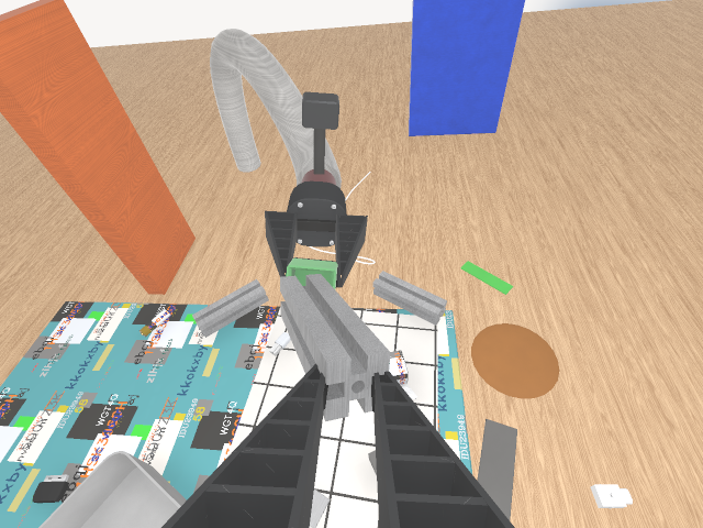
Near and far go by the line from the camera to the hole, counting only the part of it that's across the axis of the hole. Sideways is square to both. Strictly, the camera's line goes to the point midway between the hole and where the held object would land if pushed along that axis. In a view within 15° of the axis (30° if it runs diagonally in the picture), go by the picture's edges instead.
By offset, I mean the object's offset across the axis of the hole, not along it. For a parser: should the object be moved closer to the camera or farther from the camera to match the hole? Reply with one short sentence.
It should be moved closer to the camera.
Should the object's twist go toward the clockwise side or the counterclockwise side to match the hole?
clockwise
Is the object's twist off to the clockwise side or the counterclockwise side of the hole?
counterclockwise
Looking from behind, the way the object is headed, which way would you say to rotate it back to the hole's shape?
Clockwise.
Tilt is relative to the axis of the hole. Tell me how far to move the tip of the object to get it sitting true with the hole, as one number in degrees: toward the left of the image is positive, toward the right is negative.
-21°
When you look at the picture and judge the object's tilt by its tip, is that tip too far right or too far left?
The tip is too far left.
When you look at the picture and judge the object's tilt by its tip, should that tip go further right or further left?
The tip should go further right.
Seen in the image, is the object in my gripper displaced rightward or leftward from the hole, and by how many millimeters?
Leftward, 5 mm
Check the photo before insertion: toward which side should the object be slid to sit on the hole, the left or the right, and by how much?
The right, 5 mm
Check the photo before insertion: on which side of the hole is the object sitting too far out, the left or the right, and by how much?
The left, 5 mm
